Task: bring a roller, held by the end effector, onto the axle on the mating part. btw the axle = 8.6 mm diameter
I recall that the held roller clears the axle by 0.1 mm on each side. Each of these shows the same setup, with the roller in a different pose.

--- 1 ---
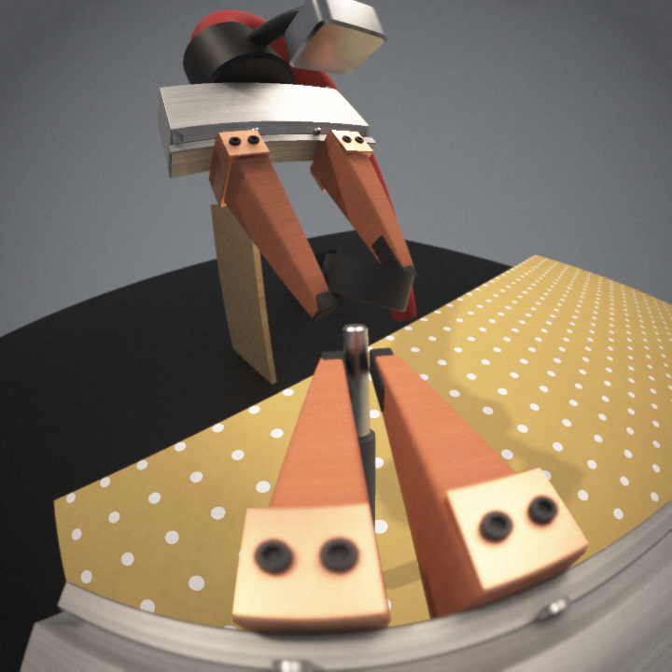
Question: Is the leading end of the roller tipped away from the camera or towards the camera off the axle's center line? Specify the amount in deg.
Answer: Towards, 4°

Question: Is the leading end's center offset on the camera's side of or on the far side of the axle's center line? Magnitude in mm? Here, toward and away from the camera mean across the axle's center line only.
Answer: Far side, 17.8 mm

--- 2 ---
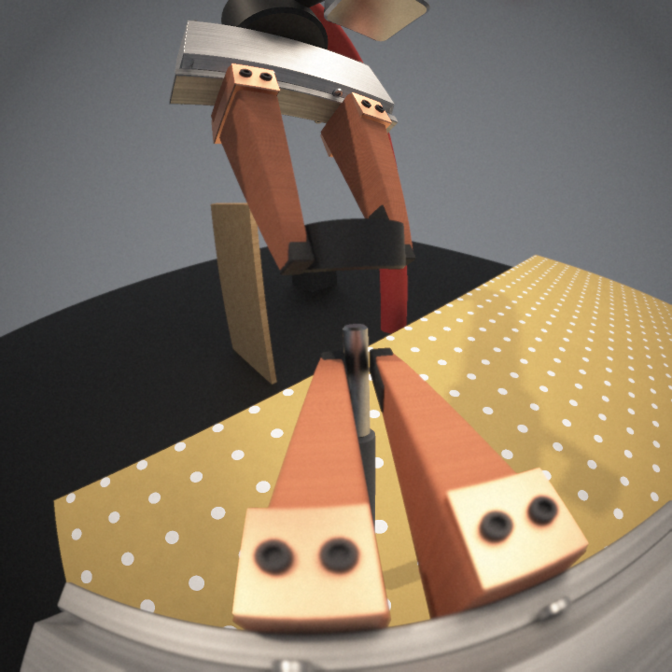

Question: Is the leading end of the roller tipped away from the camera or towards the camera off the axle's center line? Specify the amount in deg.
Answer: 0°

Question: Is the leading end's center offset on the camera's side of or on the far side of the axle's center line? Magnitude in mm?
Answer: 0.0 mm

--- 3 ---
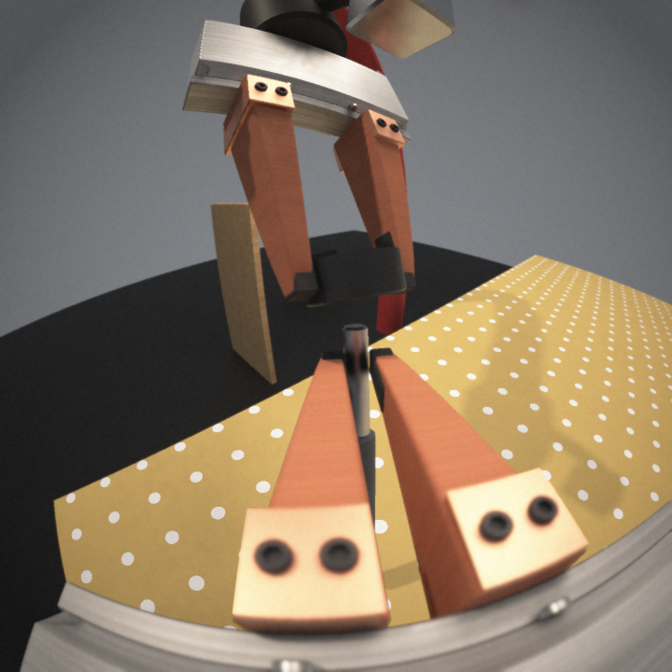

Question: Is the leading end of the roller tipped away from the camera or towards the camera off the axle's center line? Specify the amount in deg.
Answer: Towards, 3°

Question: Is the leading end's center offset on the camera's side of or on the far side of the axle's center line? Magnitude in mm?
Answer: Far side, 4.0 mm

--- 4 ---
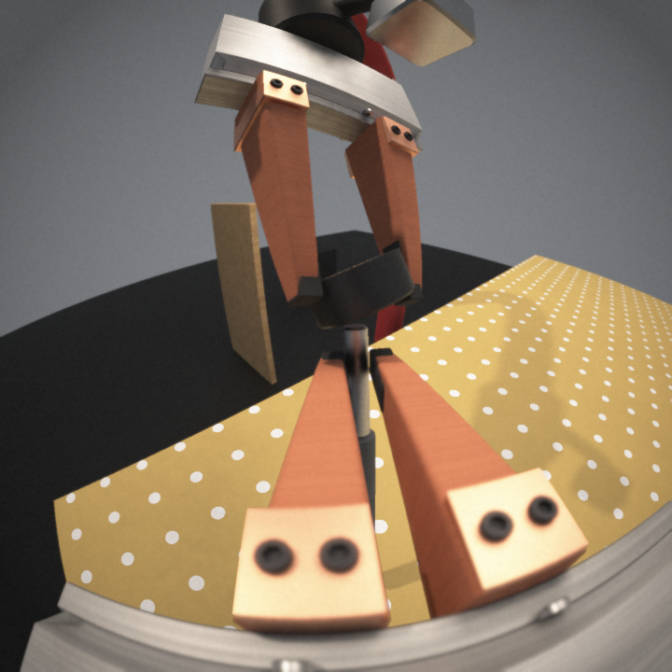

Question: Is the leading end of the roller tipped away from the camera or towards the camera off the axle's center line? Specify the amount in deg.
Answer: Away, 1°

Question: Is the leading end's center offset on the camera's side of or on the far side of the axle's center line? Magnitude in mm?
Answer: Far side, 1.0 mm

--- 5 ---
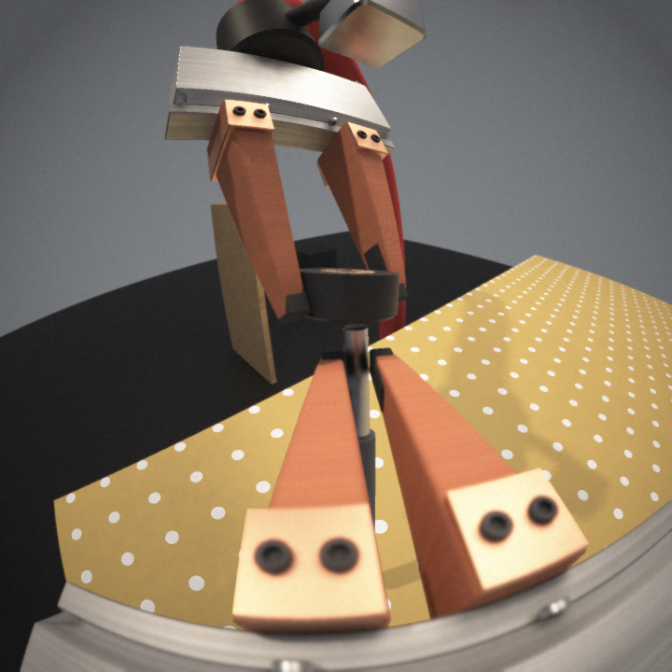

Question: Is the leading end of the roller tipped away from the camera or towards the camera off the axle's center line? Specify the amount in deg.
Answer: Away, 3°

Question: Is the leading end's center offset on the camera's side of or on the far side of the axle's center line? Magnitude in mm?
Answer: Far side, 3.9 mm

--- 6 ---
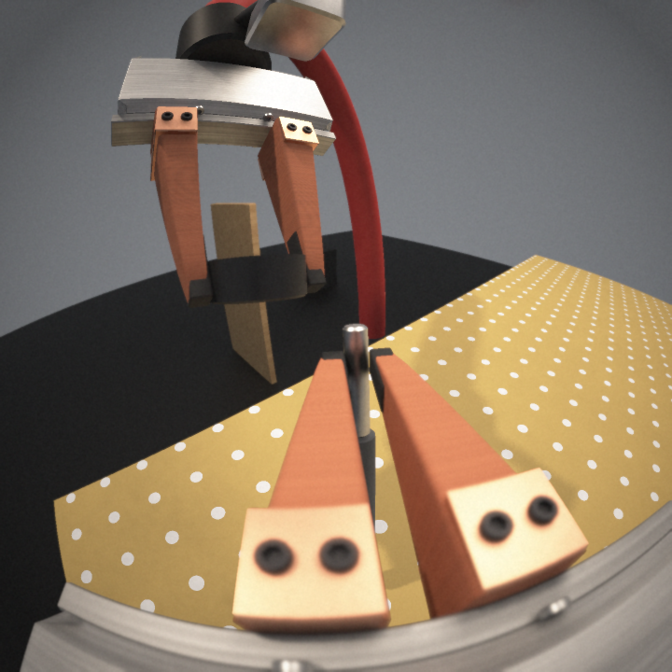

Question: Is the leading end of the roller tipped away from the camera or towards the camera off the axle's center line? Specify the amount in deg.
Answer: 0°

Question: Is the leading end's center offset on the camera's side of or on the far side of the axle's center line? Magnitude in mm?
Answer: Far side, 8.9 mm

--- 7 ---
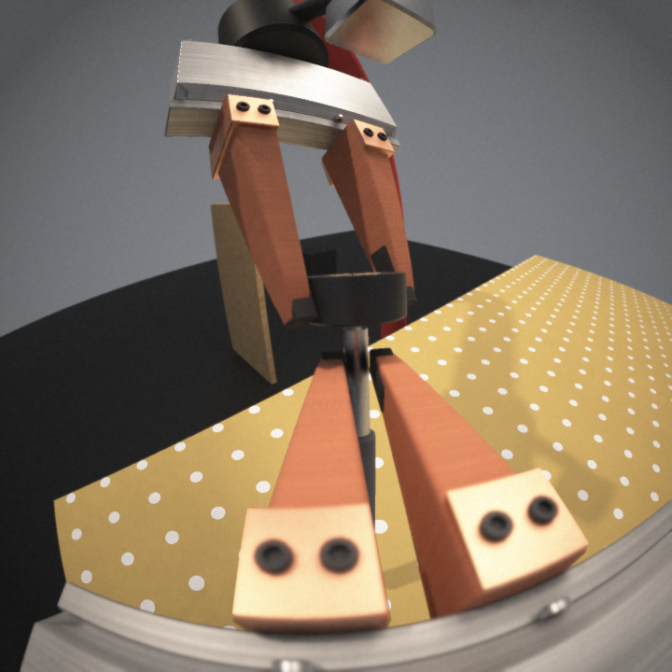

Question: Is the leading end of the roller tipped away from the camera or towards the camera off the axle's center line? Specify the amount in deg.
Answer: 0°

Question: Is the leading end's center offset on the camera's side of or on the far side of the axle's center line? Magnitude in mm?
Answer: 0.0 mm

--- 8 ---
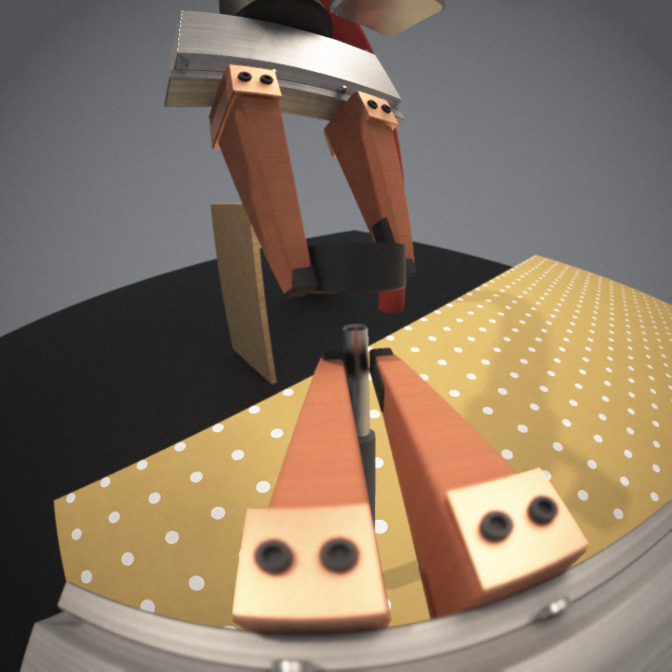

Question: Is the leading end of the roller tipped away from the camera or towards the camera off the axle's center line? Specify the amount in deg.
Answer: Away, 2°

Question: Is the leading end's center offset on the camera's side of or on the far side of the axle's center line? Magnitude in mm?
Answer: Far side, 1.6 mm
